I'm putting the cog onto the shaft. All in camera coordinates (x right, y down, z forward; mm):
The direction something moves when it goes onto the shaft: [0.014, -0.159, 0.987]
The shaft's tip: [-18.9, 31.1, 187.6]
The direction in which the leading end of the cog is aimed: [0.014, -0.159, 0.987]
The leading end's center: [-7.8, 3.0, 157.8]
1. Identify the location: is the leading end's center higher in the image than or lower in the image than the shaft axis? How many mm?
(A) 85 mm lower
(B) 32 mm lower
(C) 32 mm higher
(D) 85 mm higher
C
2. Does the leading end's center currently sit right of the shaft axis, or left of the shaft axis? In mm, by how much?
Right, 11 mm
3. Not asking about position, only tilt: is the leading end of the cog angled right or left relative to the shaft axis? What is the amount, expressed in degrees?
0°
